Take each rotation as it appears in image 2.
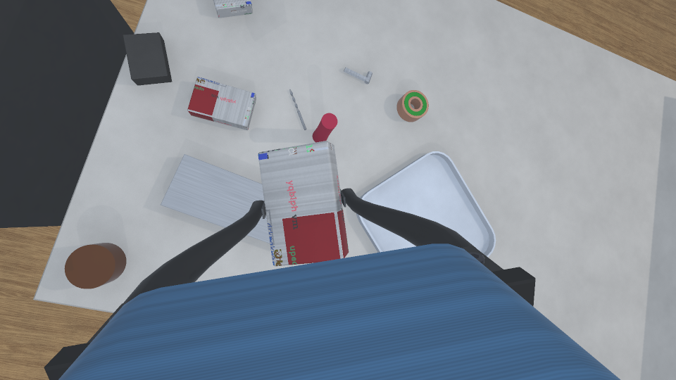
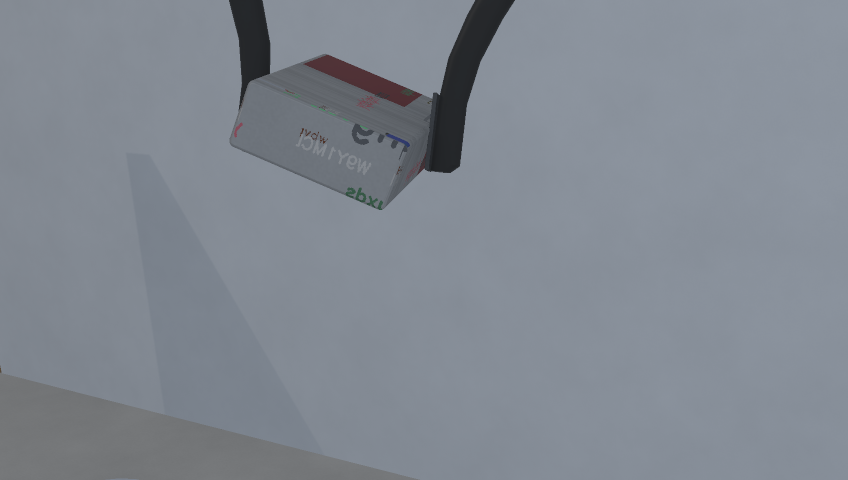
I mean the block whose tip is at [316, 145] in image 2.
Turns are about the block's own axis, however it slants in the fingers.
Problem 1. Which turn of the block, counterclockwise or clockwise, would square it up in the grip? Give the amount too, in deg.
Counterclockwise, 18°
